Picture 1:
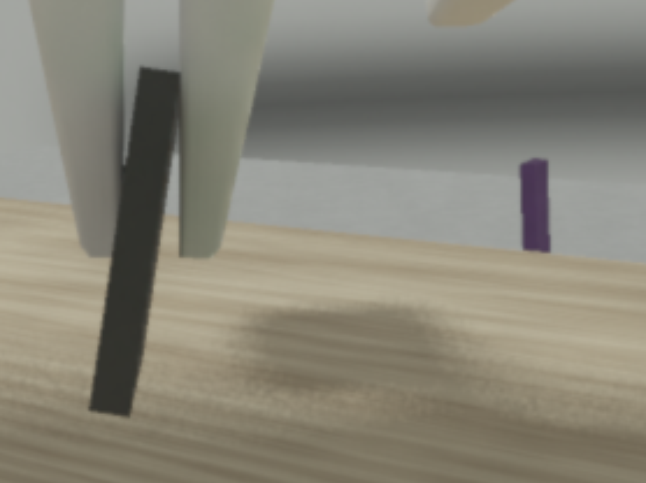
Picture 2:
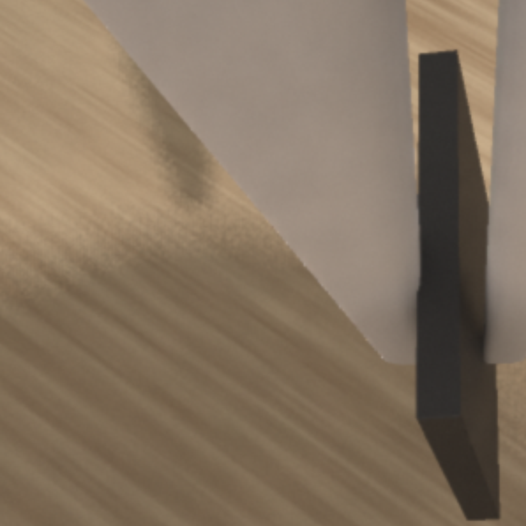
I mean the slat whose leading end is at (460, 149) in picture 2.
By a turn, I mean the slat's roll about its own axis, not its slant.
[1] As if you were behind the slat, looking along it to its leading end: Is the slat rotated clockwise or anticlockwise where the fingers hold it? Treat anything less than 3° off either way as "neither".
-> anticlockwise
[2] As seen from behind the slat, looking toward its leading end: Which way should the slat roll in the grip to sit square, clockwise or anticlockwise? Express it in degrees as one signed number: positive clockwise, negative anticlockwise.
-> +8
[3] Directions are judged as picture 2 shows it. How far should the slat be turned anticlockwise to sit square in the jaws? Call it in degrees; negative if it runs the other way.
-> -8
